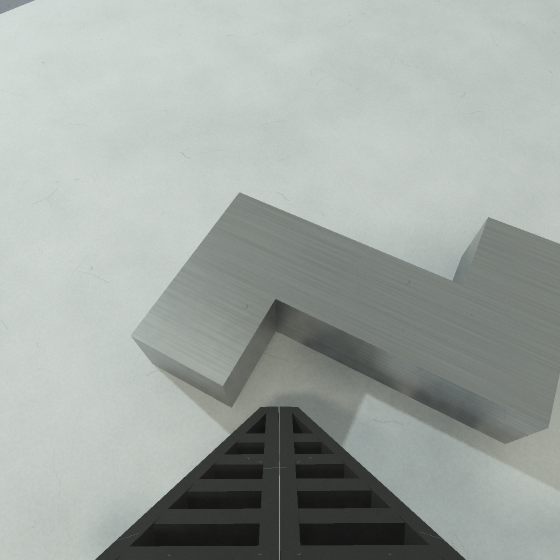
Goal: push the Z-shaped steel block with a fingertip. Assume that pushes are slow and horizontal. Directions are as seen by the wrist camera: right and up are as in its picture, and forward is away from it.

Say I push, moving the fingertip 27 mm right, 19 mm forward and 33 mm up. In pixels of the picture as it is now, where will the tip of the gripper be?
[367, 299]

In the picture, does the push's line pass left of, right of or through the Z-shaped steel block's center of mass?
Through it

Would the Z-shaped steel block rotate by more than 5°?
No

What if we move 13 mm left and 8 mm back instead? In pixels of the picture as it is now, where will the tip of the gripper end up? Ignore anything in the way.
[223, 437]

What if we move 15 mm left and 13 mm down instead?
[220, 477]

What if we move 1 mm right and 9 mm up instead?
[282, 393]
